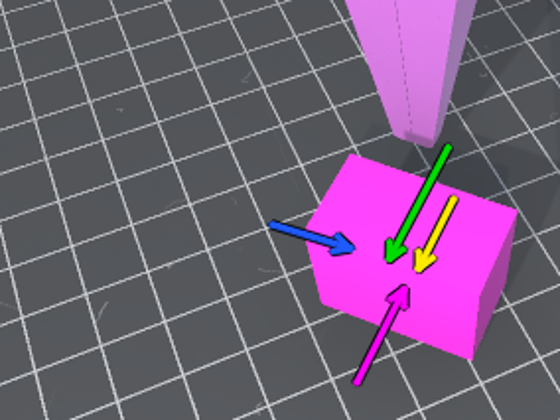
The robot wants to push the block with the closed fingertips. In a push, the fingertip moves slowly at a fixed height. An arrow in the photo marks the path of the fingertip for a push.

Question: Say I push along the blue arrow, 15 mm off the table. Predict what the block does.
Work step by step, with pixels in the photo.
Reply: The push goes from (272, 224) to (350, 248).
In the photo, it goes mostly right.
The center of mass is at (412, 260). Projected to the push's height, it's at (413, 268).
The push's line passes through the center of mass.
Pushing right, through the center of mass, slides it with almost no turn.
Answer: It slides along with almost no turn.
